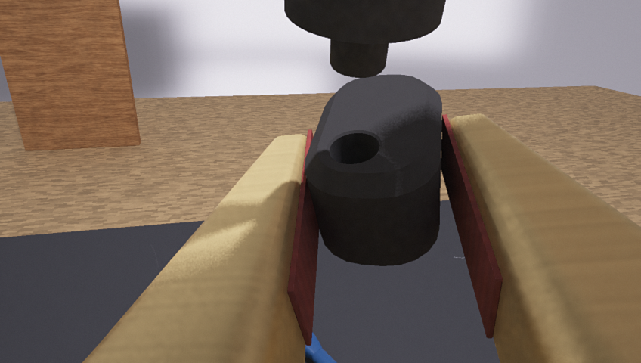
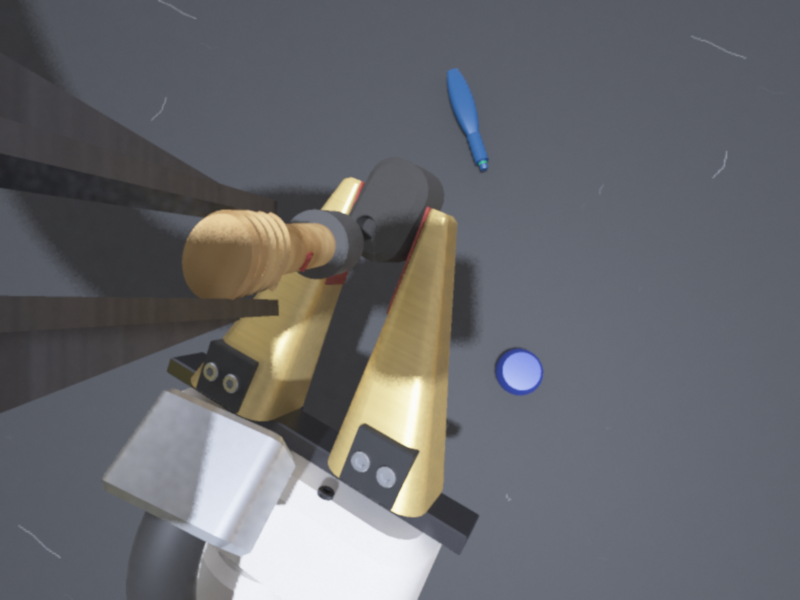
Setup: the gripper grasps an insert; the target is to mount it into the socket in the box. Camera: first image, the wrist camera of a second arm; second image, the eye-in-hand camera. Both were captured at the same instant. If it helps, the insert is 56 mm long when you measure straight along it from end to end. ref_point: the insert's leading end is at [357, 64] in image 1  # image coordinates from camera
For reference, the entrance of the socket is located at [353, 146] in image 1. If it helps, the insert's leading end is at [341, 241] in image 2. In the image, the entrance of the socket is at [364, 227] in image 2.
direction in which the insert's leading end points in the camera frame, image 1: [-0.03, 0.74, 0.68]
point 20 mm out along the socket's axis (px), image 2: [326, 222]
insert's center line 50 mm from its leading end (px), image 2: [239, 255]
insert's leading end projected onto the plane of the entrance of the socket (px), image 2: [365, 243]
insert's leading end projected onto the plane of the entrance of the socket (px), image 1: [369, 162]
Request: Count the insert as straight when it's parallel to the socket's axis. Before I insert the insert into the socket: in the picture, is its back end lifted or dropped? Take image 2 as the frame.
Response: Dropped
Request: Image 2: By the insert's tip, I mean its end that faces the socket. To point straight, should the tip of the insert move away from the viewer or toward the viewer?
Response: toward
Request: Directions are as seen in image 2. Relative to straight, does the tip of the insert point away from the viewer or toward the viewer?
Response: away
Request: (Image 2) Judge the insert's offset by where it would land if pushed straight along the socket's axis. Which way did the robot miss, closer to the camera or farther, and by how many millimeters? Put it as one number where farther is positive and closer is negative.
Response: -0.8 mm
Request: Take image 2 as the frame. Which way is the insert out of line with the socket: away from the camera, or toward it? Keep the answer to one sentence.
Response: It is out of line toward the camera.
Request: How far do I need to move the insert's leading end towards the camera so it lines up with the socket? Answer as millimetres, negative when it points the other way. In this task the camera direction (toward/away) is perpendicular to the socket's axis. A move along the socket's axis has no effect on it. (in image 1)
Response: -3.9
